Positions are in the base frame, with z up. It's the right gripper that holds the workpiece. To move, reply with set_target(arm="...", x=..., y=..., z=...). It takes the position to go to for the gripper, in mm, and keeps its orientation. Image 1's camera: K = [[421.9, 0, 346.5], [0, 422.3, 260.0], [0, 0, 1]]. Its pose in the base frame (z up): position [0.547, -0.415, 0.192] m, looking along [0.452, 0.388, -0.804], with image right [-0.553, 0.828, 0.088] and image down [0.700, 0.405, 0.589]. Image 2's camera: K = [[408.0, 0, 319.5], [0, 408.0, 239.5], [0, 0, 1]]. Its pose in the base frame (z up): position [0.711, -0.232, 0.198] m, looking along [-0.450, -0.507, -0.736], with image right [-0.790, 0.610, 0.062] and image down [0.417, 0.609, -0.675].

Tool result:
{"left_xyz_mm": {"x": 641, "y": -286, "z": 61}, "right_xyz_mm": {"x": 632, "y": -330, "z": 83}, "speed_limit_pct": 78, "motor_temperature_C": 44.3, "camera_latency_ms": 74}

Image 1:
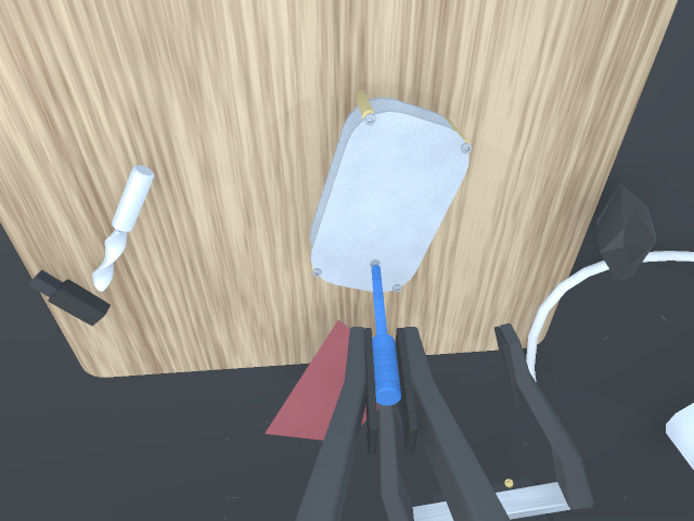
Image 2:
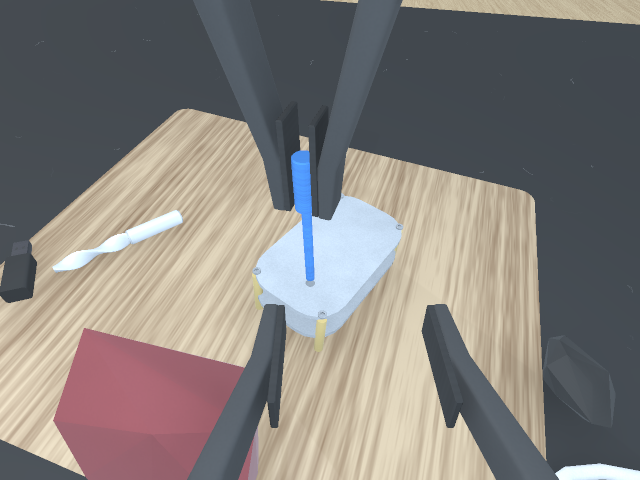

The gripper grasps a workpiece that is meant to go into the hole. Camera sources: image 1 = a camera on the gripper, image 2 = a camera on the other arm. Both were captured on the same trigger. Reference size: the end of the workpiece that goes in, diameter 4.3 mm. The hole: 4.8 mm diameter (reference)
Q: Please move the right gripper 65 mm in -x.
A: set_target(arm="right", x=567, y=-330, z=83)
